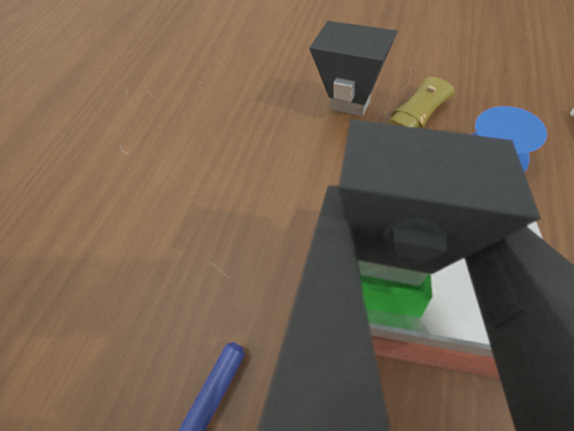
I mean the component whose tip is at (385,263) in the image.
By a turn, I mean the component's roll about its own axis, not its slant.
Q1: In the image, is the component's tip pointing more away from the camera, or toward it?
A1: away
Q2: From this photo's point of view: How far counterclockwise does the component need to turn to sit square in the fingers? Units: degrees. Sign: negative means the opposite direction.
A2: 13
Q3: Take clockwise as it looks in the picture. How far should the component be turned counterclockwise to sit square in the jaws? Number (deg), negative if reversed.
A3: 13
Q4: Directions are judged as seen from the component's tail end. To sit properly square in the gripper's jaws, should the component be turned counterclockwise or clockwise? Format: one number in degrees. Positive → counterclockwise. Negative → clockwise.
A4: 13
